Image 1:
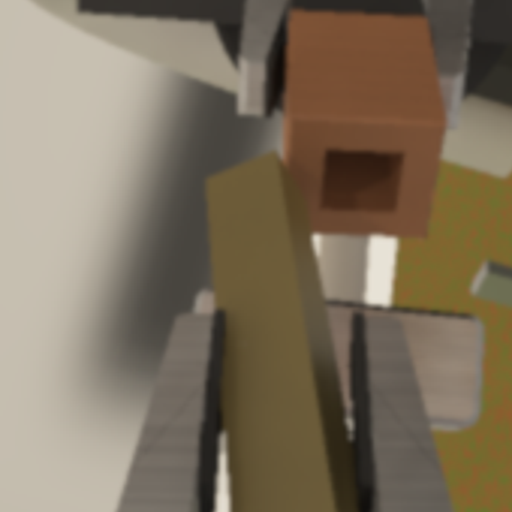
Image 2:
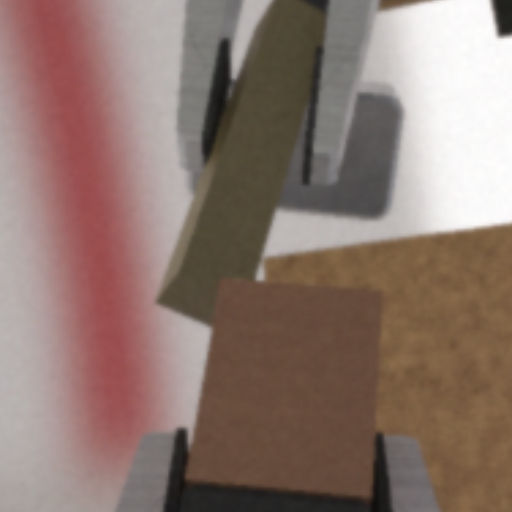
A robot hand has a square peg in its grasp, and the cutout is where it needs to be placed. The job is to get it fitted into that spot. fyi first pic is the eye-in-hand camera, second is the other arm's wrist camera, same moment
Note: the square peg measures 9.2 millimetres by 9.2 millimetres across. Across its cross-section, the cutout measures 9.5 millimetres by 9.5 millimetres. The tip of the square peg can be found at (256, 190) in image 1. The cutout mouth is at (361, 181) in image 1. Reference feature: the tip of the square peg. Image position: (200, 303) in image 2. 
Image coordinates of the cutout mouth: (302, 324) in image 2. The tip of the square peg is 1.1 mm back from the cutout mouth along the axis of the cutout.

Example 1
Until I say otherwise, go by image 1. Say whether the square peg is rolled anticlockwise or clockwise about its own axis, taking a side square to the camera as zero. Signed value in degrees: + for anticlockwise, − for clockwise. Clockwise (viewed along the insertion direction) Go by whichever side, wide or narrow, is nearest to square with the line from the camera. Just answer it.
+19
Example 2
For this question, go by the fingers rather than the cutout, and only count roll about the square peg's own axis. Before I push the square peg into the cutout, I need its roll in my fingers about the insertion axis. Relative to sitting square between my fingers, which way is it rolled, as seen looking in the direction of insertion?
Counterclockwise
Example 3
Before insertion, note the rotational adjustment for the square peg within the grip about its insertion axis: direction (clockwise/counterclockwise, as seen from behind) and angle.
Clockwise, 24°
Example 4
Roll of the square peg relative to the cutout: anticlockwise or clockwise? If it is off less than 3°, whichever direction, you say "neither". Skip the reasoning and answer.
anticlockwise
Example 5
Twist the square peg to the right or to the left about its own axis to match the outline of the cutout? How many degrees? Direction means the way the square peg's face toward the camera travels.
27° right
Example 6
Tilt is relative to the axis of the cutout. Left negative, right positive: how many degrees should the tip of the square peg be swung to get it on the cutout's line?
7°
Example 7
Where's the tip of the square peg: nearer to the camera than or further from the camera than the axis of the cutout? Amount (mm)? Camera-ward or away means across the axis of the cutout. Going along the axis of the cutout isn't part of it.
0.2 mm further
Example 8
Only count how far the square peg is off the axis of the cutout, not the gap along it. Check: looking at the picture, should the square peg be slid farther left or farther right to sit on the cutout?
Farther right
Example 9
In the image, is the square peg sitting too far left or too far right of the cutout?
Left
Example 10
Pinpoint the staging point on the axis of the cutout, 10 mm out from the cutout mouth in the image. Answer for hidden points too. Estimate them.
(365, 237)
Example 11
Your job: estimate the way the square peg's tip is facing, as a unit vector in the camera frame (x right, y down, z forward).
[-0.12, -0.59, 0.80]
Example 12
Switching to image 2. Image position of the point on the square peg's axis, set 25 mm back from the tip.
(250, 152)
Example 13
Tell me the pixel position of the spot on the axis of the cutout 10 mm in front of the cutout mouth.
(309, 257)
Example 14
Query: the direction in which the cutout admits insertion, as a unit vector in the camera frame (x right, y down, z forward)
[-0.11, 0.81, -0.57]
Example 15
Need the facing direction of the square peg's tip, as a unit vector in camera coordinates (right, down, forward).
[-0.22, 0.80, -0.56]
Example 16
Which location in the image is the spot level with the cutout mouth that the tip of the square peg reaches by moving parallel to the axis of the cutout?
(199, 310)
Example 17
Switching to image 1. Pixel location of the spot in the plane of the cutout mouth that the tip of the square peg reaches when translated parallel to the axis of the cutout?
(257, 184)
